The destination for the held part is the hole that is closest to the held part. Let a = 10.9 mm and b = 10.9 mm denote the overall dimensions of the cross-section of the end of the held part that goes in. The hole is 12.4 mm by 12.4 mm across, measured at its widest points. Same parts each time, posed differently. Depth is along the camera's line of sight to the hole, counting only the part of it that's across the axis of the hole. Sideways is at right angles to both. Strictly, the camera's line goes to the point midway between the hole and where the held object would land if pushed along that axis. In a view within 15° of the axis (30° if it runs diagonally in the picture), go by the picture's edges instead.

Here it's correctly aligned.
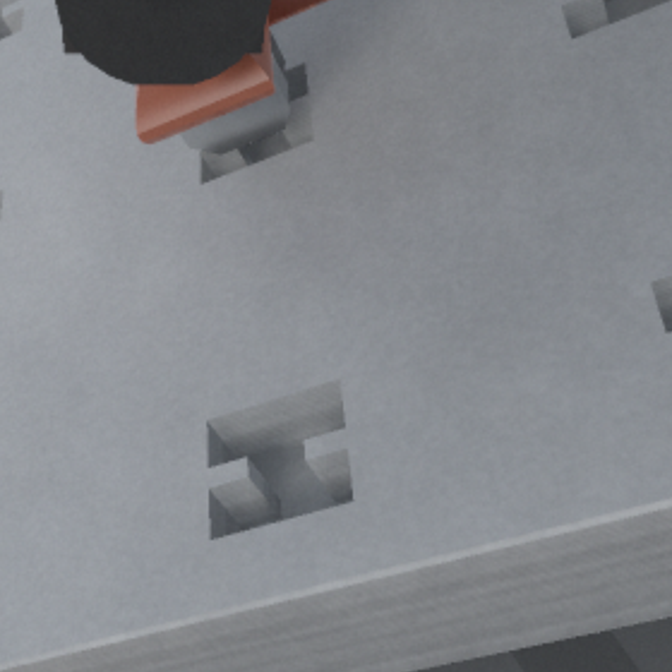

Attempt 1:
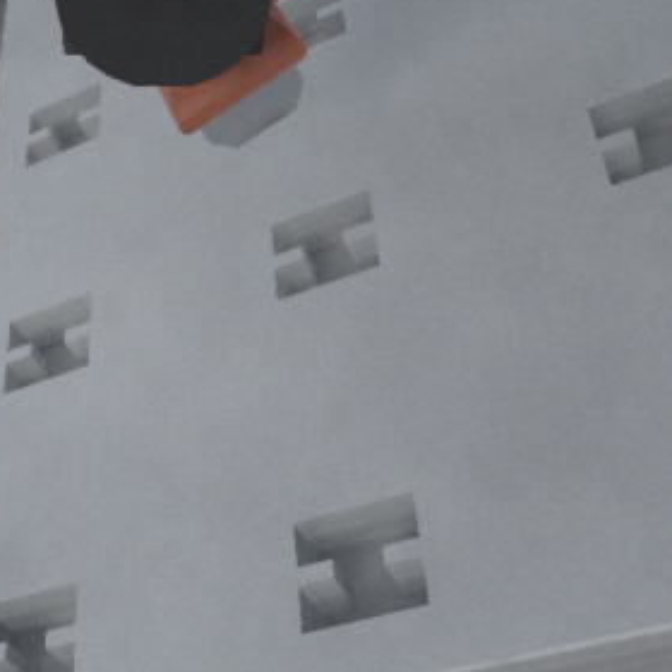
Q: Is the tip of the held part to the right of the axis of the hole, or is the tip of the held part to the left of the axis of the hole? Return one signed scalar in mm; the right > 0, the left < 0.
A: 1
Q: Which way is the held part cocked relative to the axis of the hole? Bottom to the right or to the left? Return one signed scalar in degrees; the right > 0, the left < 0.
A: 1.9
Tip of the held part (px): (255, 111)
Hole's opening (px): (323, 244)

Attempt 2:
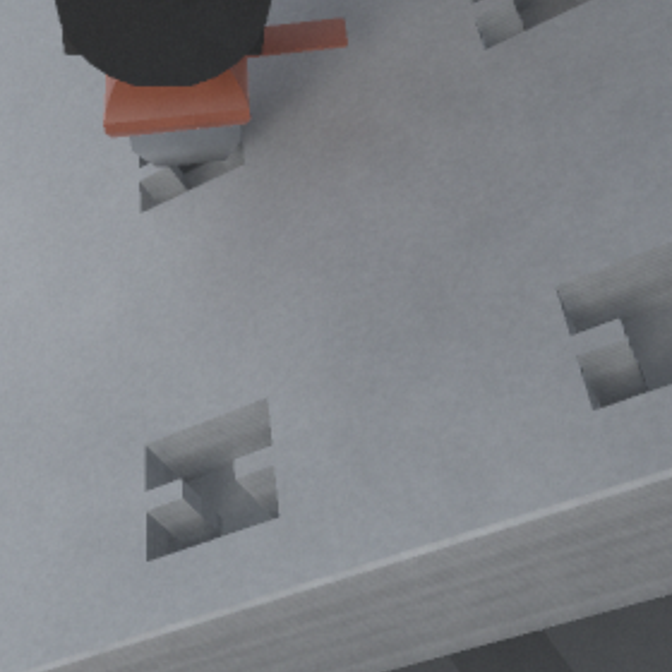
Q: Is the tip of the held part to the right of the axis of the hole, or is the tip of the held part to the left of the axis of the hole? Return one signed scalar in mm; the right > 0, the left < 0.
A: 1
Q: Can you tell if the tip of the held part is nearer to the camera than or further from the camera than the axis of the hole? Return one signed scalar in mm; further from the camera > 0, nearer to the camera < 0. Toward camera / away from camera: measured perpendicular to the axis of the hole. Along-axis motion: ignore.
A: -1
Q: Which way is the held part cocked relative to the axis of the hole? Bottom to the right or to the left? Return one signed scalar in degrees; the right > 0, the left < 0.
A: -22.1
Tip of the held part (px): (190, 141)
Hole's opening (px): (189, 150)

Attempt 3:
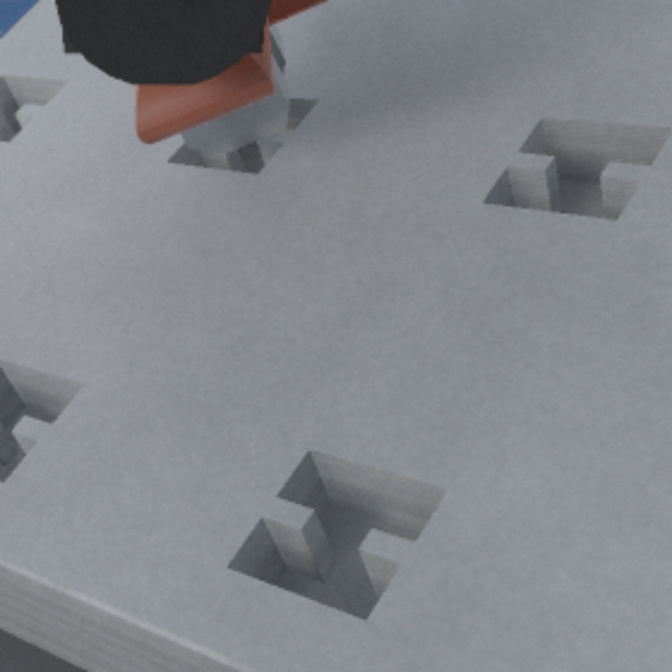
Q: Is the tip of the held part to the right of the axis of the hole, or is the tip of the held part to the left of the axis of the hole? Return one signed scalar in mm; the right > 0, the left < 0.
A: 1
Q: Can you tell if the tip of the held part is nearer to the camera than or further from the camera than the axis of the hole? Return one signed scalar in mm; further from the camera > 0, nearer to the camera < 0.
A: -4
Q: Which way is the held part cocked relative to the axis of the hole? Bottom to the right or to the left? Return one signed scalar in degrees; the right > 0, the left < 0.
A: 8.0
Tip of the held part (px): (251, 119)
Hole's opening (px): (242, 131)

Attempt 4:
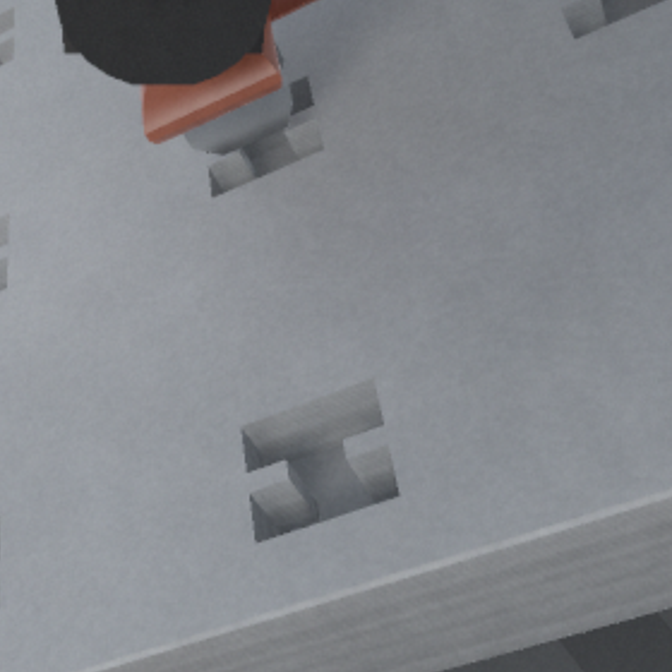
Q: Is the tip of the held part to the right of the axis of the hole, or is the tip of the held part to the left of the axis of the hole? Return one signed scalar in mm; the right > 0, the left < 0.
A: 0
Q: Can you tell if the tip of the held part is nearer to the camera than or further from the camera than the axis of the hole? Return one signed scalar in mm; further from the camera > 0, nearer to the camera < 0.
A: 0
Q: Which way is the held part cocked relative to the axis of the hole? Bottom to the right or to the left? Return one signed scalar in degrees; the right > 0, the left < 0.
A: 0.0
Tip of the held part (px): (251, 119)
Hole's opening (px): (260, 136)

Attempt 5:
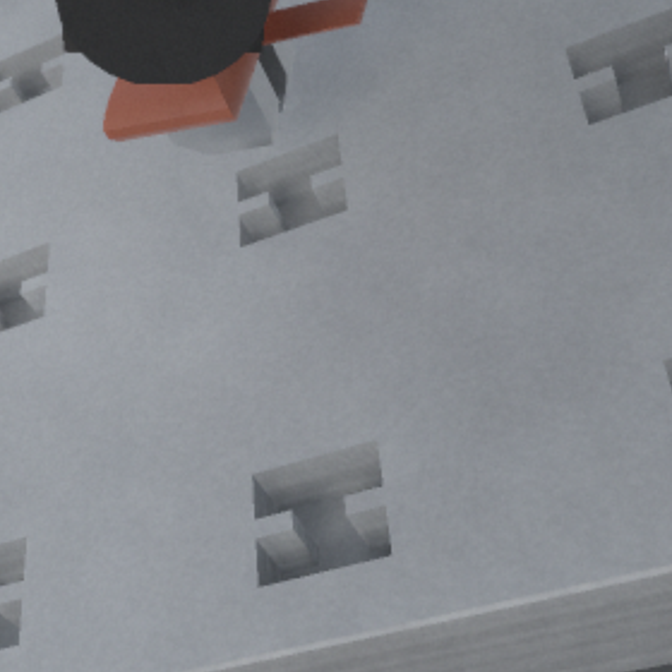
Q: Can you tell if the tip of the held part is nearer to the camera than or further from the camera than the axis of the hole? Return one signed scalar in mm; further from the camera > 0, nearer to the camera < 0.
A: -2
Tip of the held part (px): (249, 125)
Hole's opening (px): (289, 190)

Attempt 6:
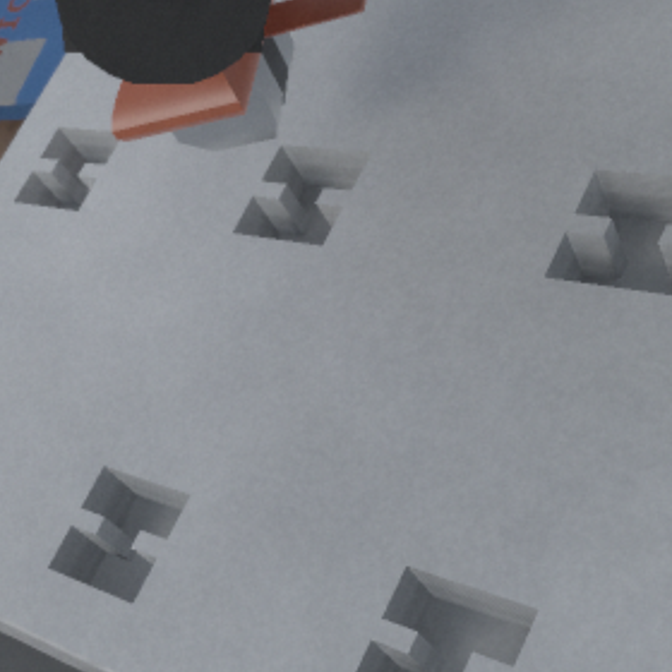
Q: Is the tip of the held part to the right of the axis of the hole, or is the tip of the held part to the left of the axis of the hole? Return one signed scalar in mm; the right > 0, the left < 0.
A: 0
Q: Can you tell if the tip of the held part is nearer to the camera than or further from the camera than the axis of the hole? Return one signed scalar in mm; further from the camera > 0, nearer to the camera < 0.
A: 0
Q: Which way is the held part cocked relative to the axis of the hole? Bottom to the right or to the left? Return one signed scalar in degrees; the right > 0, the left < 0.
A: -3.4
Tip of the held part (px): (251, 119)
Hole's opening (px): (300, 193)

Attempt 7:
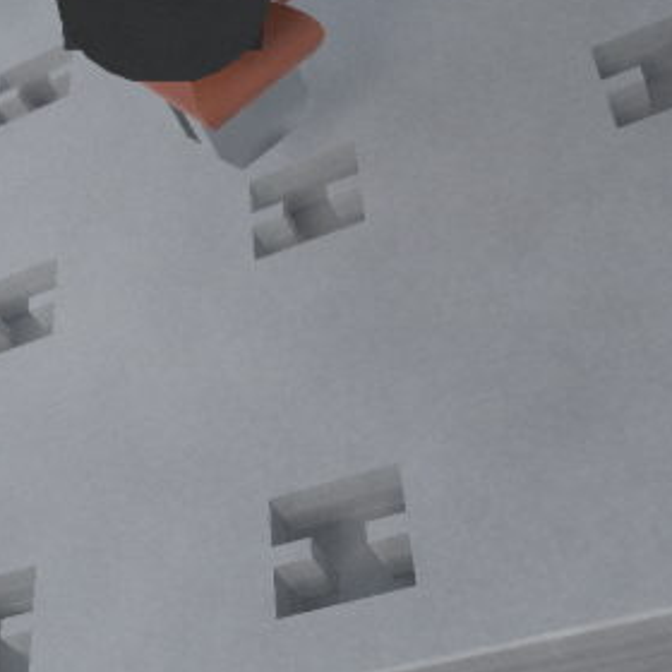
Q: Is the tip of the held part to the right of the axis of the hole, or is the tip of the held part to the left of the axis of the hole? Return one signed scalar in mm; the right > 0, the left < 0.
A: -1
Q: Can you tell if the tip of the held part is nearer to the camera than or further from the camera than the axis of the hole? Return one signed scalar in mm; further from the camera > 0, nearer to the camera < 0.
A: 1
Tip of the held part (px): (253, 137)
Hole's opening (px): (304, 200)
